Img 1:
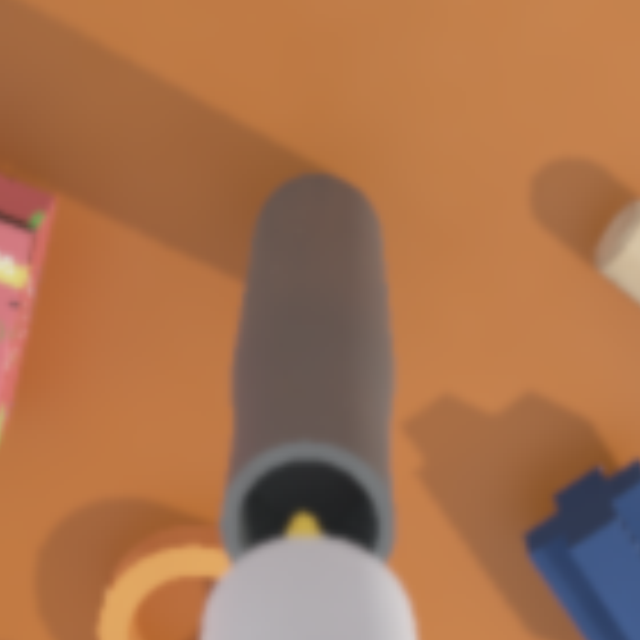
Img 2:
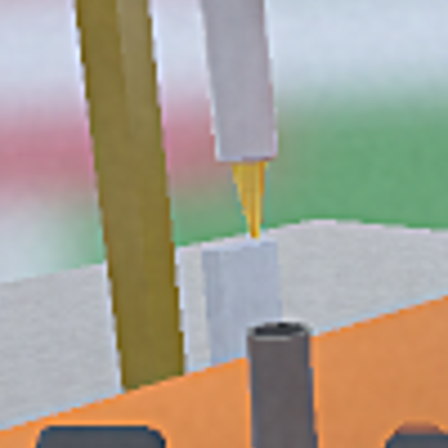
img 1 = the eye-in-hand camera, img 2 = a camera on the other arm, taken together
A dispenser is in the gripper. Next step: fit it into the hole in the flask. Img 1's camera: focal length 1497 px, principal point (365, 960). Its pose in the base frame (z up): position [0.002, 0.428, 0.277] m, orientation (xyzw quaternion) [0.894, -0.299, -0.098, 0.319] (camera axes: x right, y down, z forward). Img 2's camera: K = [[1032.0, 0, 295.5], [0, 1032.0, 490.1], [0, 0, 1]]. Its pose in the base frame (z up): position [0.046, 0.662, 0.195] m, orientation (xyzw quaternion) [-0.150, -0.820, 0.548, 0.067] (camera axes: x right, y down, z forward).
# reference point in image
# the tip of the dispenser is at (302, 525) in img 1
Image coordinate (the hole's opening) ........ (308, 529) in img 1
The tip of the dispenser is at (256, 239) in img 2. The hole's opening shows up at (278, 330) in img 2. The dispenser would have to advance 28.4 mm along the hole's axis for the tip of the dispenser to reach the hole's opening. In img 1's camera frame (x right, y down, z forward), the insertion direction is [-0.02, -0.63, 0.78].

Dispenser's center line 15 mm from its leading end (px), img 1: (306, 599)
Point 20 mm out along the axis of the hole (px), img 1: (305, 611)
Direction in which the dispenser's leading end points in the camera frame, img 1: [-0.05, -0.63, 0.78]
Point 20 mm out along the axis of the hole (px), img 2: (273, 261)
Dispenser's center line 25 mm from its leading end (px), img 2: (246, 143)
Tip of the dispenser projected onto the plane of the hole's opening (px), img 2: (263, 341)
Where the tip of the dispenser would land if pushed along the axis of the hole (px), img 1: (307, 415)
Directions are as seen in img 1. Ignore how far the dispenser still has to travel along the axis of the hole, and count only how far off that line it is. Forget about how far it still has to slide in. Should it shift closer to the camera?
No
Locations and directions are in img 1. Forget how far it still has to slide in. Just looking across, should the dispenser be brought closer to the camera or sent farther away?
farther away
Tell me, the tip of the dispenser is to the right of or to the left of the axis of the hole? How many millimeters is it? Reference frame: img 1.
0.5 mm left
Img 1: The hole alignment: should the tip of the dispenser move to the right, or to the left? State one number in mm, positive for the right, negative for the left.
0.5
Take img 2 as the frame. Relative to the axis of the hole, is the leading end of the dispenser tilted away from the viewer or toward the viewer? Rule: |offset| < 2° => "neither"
neither
